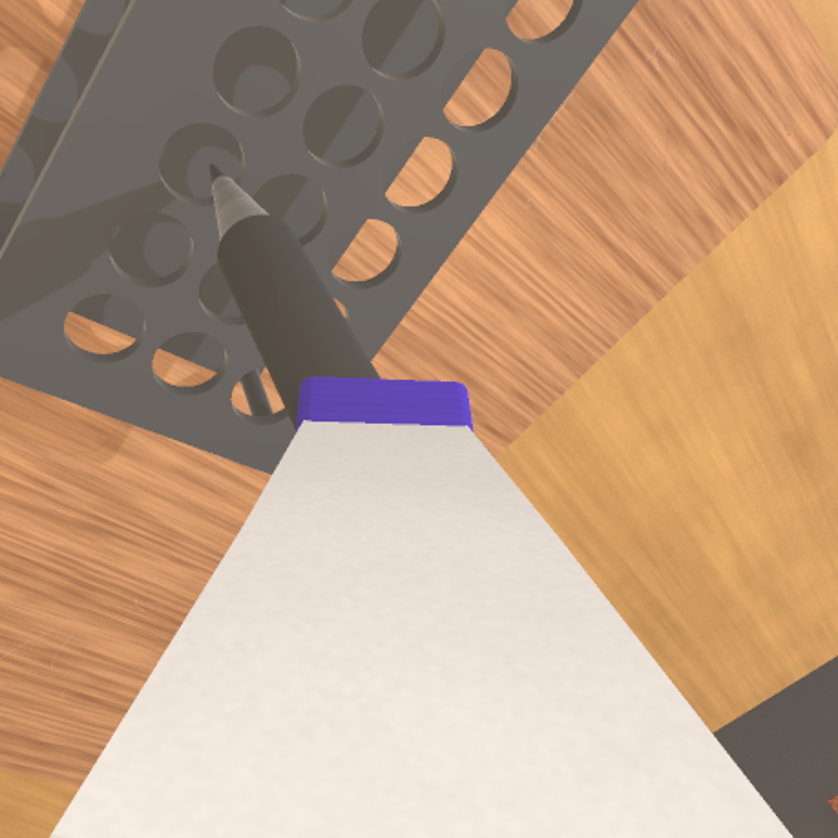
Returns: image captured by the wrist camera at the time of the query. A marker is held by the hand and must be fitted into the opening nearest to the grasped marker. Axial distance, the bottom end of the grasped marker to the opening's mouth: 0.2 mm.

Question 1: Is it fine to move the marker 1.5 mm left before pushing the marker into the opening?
Not yet. Tilt the marker's rear end 2.5° left and 4.8° closer to the camera, pivoting on its leading end. Then make that move, and guide it straight in.
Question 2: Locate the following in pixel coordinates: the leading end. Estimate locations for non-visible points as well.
[212, 167]
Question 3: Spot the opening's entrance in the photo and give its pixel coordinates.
[202, 165]
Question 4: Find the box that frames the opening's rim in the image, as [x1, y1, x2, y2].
[159, 123, 244, 205]
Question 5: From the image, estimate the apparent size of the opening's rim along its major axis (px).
86 px
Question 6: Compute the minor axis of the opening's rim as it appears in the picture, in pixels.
83 px
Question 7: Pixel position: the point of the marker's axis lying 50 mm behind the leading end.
[296, 324]
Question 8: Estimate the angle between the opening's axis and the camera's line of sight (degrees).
23.0°
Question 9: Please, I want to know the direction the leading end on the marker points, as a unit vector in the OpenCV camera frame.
[-0.34, -0.64, 0.69]
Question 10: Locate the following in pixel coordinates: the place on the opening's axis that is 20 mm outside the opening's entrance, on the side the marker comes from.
[222, 213]
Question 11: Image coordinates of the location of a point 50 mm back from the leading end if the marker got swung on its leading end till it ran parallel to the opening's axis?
[272, 307]
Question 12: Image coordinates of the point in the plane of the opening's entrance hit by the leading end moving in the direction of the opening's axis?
[212, 166]
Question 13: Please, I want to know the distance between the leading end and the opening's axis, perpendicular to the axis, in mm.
1.7 mm
